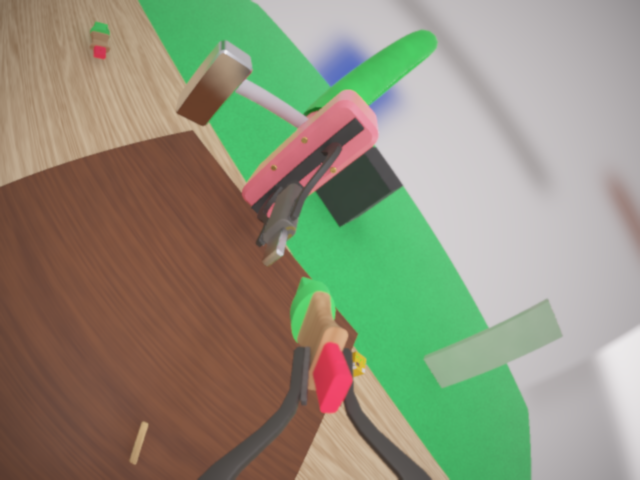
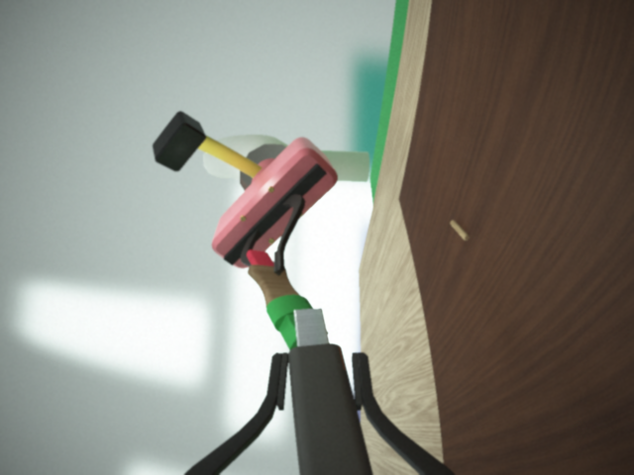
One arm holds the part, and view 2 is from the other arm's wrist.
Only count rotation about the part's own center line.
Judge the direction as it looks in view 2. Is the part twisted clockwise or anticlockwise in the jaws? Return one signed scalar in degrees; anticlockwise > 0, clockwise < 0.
18
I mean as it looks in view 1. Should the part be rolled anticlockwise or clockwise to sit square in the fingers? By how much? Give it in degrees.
18° anticlockwise
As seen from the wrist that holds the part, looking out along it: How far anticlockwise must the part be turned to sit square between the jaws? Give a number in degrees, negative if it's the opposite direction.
18
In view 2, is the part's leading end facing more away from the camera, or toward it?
Toward
